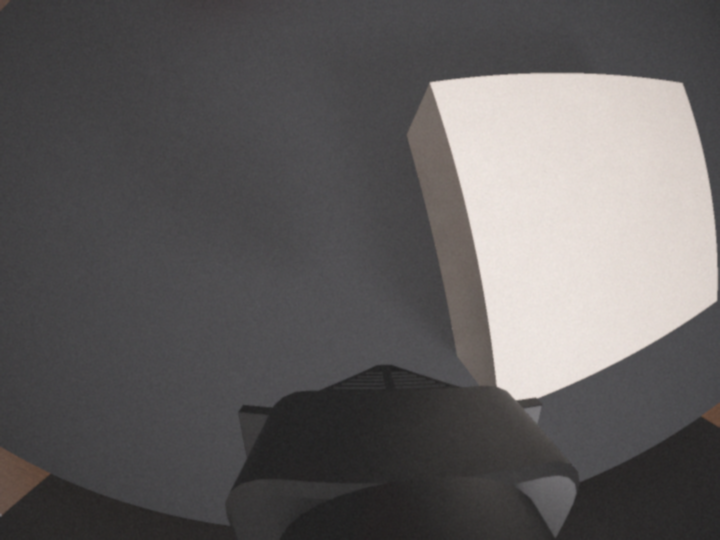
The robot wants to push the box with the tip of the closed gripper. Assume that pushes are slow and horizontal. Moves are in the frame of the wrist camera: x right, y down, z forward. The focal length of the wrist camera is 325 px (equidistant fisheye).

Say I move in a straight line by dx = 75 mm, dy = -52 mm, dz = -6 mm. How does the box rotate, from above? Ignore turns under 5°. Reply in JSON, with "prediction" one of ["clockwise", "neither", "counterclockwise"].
{"prediction": "neither"}

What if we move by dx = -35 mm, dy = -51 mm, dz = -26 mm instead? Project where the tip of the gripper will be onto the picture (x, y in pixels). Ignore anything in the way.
(298, 263)

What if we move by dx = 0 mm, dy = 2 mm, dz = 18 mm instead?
(381, 365)

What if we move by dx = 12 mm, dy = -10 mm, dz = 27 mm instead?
(403, 339)

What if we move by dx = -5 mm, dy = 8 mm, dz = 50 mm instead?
(370, 360)
